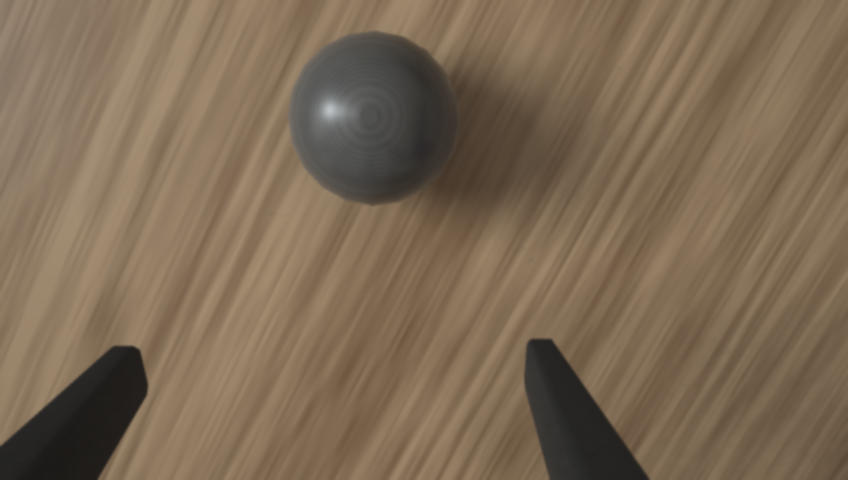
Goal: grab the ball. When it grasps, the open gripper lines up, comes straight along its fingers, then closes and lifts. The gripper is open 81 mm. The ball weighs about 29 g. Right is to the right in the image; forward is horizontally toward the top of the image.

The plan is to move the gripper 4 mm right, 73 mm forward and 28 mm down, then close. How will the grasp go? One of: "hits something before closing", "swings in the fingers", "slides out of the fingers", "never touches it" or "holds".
slides out of the fingers
